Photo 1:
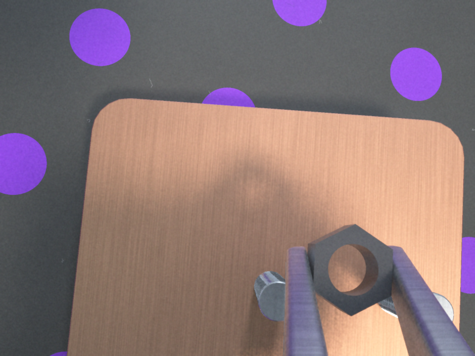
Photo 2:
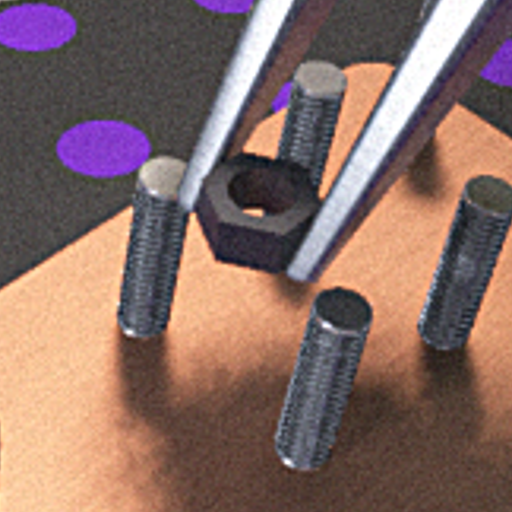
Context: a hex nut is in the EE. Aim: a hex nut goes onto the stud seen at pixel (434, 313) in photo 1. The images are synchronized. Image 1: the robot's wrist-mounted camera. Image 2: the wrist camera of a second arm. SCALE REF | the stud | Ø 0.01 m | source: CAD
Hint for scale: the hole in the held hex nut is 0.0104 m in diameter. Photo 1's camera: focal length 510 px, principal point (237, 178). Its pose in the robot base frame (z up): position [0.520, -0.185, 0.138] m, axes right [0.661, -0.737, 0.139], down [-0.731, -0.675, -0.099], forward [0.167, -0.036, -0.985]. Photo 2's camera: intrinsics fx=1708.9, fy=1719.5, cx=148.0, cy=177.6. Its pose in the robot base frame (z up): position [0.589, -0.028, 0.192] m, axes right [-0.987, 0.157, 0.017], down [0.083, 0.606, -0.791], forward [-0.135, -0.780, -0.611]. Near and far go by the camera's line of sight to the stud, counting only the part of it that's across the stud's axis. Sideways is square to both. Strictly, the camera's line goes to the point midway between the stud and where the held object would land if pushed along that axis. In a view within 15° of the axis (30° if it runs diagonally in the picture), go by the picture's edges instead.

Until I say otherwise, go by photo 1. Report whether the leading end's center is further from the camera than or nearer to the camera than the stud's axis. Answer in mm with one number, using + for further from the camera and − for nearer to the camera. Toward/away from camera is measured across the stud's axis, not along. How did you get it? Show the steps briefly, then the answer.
Photo 1: leading end at (342, 267), stud at (434, 313)
Photo 2: leading end at (256, 233), stud at (167, 176)
Let g be the gap along the axis, d the offset away from photo 1's camera, and s the offset downward in photo 1
s ≈ -2.5 mm
In photo 1 it looks -20.3 mm out along the axis: 0.37 g + 0.93 d + 0.02 s = -20.3
In photo 2 it looks -6.1 mm out along the axis: 0.73 g + 0.54 d + 0.41 s = -6.1
Solving: g = 13.0 mm, d = -26.9 mm
Answer: -26.9
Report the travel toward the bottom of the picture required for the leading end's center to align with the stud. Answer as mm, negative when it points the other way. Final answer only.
2.5
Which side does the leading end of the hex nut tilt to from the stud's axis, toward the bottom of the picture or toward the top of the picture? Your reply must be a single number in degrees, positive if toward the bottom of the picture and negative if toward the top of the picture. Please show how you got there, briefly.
Leading end at (342, 267)
10 mm back along its center line: (355, 270)
If it were straight, that would be at (352, 270)
The difference has a component of 1.7 px toward the top of the picture
At about 5.04 px/mm, that's 1.7 / 5.04 = 0.3 mm
Its rear end leans asin(0.3 / 10) = 2° that way, so its leading end points toward the bottom of the picture
Answer: 2
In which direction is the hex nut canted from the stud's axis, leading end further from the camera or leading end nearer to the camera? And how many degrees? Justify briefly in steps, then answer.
If it were straight, the hex nut would be seen about 12° from end-on
It's seen about 15° from end-on
Its rear end leans 15 - 12 = 3° further from the camera, so its leading end points nearer to the camera
Answer: Nearer, 3°
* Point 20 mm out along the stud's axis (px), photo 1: (472, 329)
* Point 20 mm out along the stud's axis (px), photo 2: (184, 83)
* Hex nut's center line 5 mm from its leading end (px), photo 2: (259, 209)
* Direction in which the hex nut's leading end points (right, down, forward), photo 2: [-0.07, 0.74, 0.67]
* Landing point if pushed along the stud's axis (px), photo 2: (242, 293)
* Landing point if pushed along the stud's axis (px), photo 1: (331, 264)
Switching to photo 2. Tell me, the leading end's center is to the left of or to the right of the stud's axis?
Right
